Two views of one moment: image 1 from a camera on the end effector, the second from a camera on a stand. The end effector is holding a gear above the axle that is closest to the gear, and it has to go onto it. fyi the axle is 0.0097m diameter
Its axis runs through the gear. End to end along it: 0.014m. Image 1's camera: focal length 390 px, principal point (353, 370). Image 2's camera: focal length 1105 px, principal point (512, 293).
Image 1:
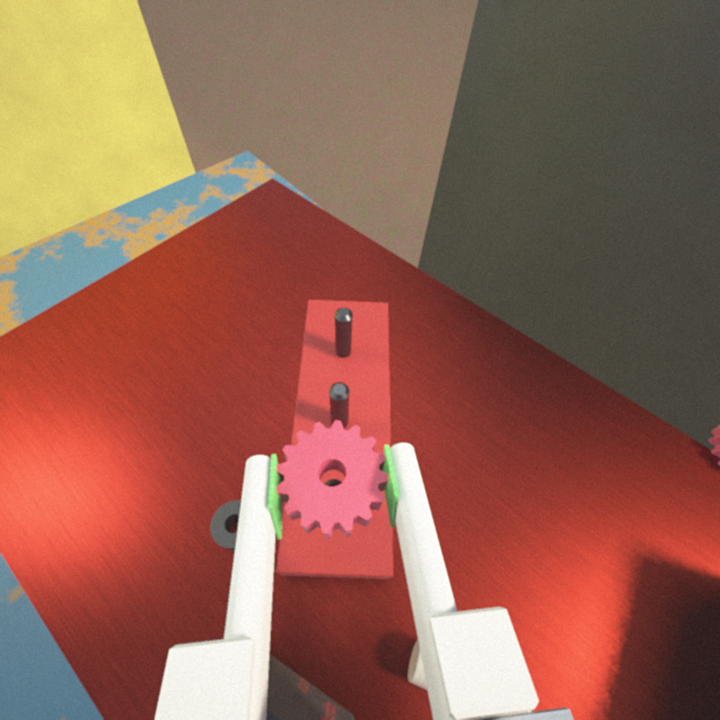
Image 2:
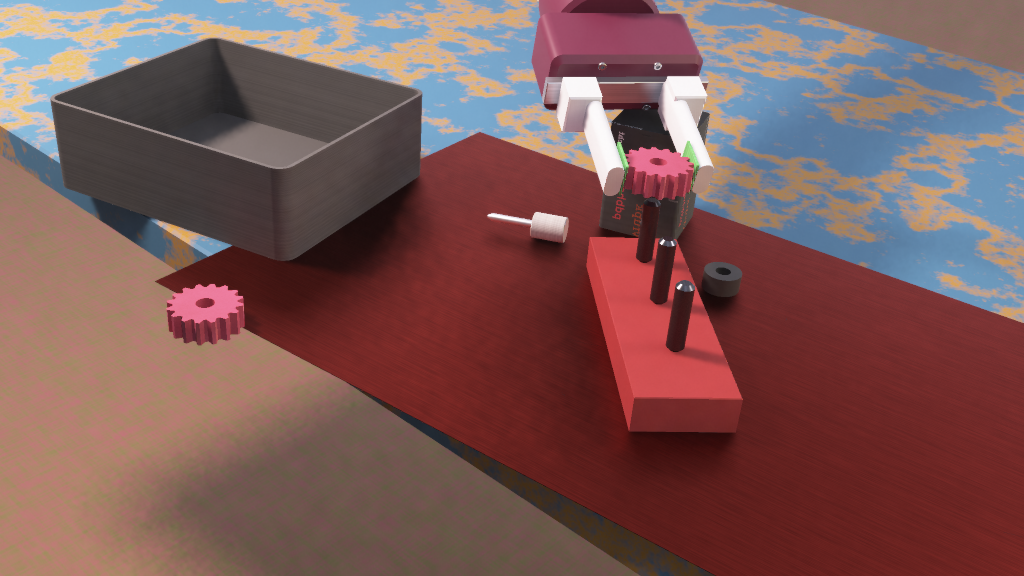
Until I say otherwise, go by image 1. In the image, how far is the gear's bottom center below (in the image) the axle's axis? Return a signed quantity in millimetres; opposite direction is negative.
0.0
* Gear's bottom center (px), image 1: (333, 483)
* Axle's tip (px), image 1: (333, 489)
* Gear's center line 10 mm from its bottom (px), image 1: (332, 475)
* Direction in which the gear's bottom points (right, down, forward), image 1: [-0.03, 0.51, 0.86]
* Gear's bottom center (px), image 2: (655, 184)
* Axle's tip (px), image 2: (652, 199)
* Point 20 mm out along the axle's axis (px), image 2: (657, 167)
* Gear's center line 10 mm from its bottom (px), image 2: (657, 167)
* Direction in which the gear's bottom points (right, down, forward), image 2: [-0.07, 0.86, 0.51]
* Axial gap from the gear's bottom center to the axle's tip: 9.8 mm
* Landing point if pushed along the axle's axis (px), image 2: (652, 199)
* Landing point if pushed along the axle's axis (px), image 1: (333, 489)
